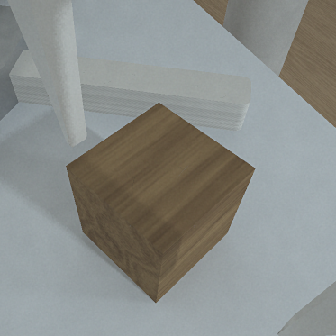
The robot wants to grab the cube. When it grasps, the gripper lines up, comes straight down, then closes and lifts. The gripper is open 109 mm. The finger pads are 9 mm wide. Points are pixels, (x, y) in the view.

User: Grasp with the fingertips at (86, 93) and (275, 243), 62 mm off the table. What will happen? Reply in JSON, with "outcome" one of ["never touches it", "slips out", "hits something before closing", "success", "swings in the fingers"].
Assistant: {"outcome": "never touches it"}
